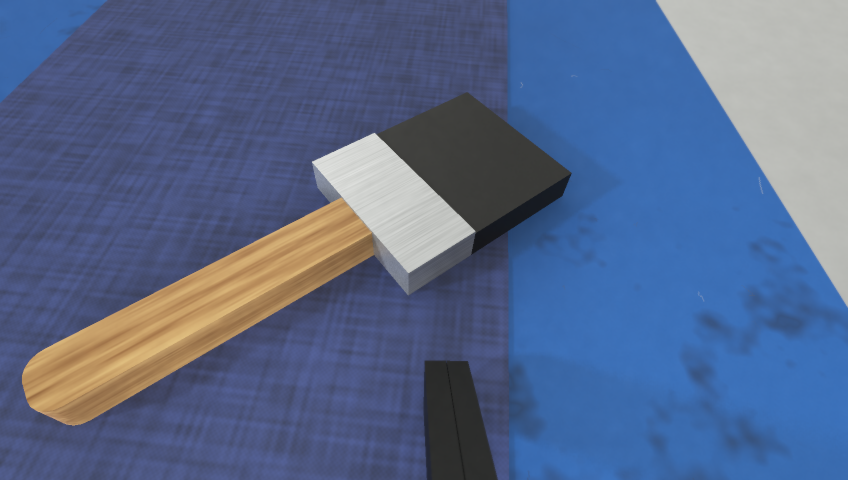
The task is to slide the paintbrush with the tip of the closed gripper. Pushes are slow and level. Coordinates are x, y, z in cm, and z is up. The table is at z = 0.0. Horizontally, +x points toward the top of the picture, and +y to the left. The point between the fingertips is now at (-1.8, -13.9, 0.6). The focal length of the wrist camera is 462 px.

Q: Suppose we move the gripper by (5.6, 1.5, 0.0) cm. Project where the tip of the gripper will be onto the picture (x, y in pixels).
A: (394, 217)

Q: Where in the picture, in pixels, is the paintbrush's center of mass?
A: (374, 216)

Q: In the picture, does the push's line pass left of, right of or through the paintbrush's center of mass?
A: Right of it

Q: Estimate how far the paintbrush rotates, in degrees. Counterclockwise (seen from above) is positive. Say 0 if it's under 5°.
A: 9
